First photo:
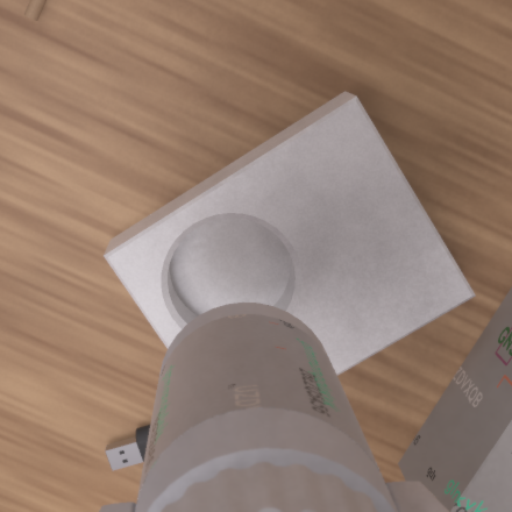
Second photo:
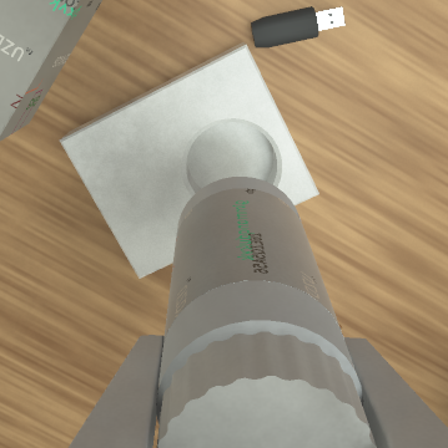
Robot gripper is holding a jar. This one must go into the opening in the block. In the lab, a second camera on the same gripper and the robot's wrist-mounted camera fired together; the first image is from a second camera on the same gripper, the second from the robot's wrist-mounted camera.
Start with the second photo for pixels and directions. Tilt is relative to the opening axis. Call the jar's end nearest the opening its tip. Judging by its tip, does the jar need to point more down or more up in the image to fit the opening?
down
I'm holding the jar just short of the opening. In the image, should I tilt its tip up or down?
Down
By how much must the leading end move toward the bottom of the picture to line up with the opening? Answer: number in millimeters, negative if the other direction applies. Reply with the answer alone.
0.0
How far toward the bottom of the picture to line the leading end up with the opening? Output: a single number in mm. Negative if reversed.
0.0
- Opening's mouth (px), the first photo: [231, 282]
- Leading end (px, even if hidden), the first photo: [245, 384]
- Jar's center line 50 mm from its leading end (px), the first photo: [258, 486]
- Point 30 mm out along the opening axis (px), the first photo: [235, 312]
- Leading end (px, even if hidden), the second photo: [239, 232]
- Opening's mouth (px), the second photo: [231, 167]
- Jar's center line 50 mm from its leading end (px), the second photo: [249, 322]
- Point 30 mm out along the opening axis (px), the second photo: [234, 187]
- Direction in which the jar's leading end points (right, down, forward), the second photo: [0.02, -0.30, 0.95]
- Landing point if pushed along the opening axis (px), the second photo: [230, 167]
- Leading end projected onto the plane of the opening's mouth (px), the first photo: [232, 282]
